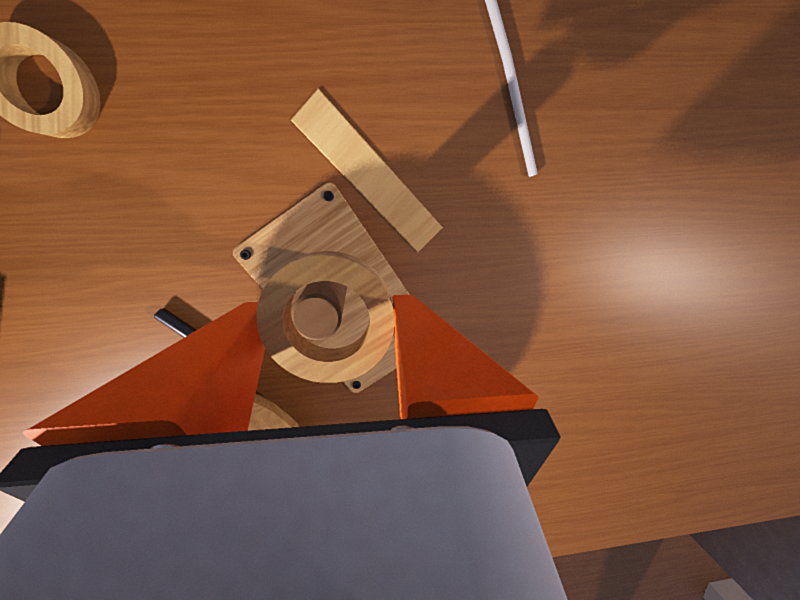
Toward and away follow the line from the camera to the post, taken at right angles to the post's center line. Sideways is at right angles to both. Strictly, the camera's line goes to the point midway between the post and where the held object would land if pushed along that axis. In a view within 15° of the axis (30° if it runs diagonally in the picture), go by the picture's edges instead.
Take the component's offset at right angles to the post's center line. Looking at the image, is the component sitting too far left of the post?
No
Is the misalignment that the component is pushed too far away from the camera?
No
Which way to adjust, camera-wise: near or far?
Far.
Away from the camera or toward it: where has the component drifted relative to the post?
Toward it
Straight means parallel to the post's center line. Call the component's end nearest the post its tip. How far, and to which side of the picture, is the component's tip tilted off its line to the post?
2.6° to the right
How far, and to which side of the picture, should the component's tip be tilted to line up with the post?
2.6° to the left
